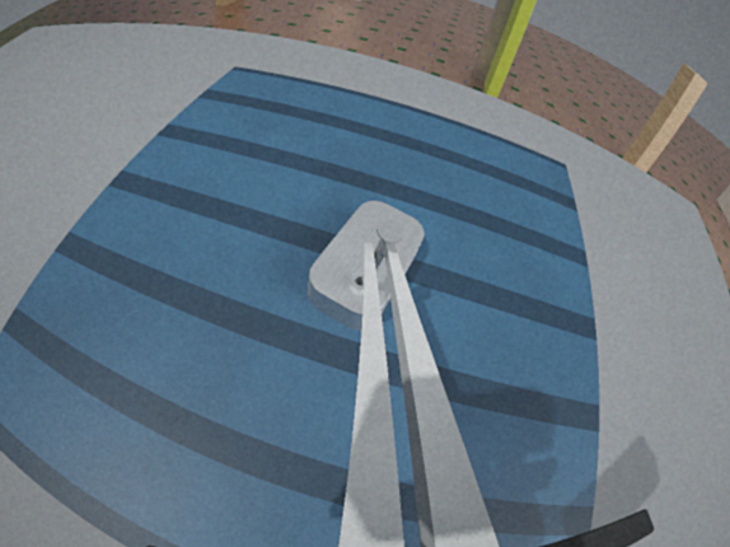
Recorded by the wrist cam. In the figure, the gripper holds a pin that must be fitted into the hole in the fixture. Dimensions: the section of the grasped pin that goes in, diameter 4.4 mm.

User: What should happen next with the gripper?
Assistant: Swing the pin's back end 4° left and 4° to the far side, pivoting on its tip. Move the pin 2.1 mm left and 2.2 mm to the far side. Then guide it straight in.
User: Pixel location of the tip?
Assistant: (363, 286)
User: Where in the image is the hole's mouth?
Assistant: (360, 281)
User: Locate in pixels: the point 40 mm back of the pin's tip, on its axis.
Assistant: (387, 237)
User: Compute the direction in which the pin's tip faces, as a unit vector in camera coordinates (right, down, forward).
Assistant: [-0.17, 0.50, 0.85]
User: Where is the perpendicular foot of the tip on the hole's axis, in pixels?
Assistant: (360, 280)
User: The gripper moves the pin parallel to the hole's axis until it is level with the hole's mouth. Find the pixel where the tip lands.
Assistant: (363, 286)
